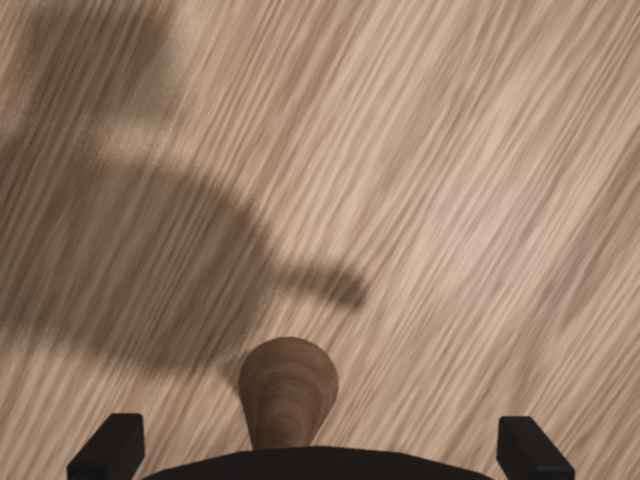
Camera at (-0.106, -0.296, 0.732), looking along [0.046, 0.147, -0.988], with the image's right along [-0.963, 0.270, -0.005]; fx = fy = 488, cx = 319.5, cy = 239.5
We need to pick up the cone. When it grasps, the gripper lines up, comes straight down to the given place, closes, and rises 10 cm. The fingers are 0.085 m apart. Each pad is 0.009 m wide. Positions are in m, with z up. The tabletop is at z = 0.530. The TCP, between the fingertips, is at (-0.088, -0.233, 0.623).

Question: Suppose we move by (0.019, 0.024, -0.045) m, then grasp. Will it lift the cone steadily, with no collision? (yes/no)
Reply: yes

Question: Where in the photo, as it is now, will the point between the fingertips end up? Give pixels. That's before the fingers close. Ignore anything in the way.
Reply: (285, 441)

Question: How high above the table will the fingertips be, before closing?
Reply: 0.048 m

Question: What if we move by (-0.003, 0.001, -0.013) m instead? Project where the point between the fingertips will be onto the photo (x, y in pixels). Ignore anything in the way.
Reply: (331, 413)

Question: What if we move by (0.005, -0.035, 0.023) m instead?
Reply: (243, 345)

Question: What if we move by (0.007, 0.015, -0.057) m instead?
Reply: (314, 392)

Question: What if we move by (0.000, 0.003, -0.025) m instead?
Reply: (323, 400)

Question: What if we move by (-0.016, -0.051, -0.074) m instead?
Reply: (325, 195)

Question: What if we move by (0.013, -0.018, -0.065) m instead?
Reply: (275, 305)

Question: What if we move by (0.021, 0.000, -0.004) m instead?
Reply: (240, 448)
